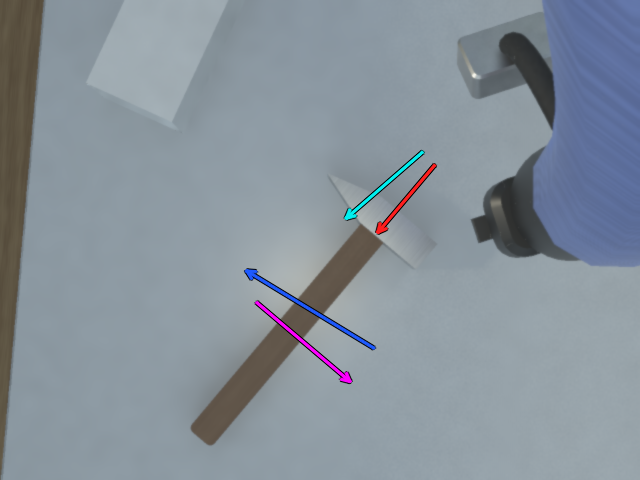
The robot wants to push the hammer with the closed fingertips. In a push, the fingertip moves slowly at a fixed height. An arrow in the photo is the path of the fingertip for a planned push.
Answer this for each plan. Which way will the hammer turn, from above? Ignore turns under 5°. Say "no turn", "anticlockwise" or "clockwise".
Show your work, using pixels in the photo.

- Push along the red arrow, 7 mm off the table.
Center of mass: [373, 237]
Path: [434, 165] to [377, 232]
The line of the push goes through the center of mass.
That leaves almost no lever to turn it.
Answer: no turn
